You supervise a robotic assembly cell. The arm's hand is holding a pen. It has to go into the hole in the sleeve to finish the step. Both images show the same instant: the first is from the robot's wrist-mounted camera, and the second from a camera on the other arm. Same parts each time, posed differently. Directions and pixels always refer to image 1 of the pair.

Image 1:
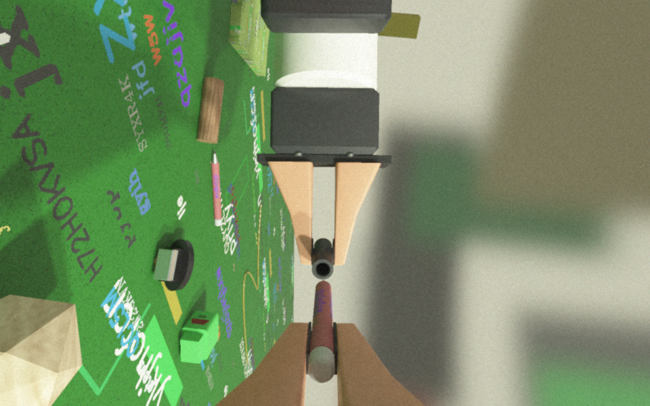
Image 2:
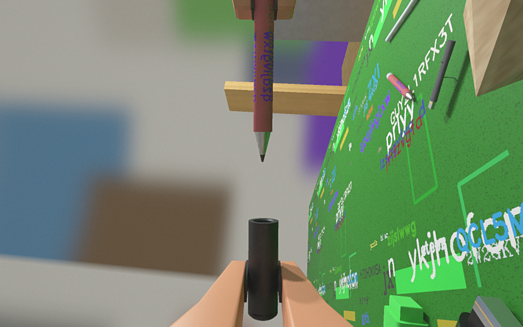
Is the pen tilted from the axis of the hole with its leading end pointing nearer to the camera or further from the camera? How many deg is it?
8 degrees further

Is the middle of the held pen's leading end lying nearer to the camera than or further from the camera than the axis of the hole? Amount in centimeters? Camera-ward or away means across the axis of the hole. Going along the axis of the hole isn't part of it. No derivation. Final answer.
0.52 cm nearer
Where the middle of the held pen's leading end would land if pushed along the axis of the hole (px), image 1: (323, 261)

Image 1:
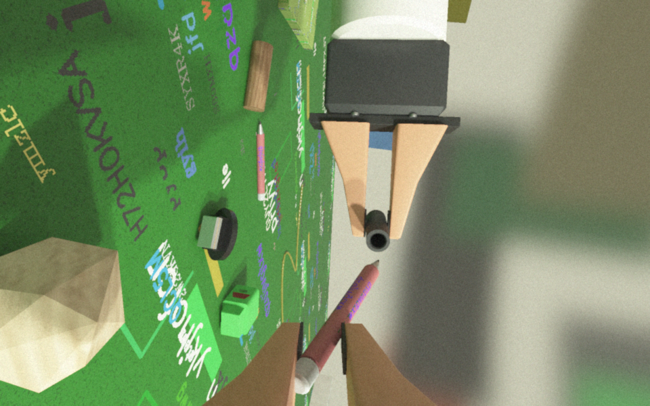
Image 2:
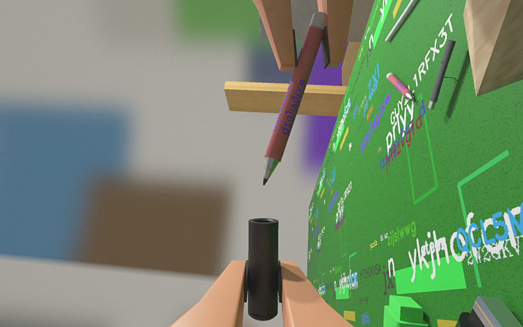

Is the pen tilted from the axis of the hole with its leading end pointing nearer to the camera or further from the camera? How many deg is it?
2 degrees nearer

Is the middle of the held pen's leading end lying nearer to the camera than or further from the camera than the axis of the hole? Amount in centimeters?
0.48 cm further
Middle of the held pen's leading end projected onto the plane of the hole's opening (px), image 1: (377, 249)

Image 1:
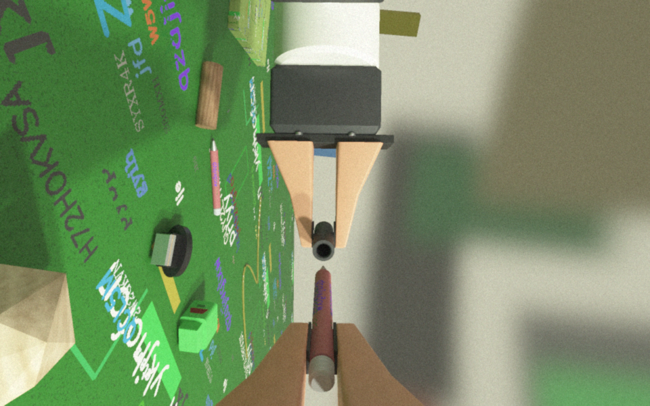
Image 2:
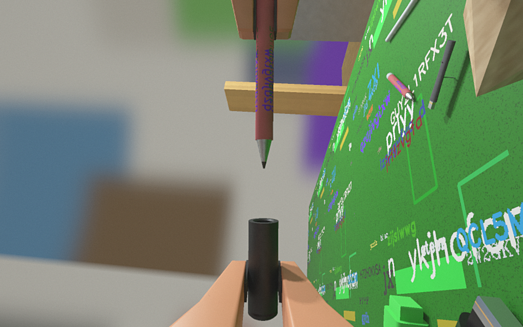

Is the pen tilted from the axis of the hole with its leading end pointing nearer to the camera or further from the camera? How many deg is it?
0 degrees

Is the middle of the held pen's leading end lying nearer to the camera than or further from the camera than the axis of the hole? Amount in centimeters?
0.00 cm
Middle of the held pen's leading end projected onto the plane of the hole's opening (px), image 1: (323, 250)
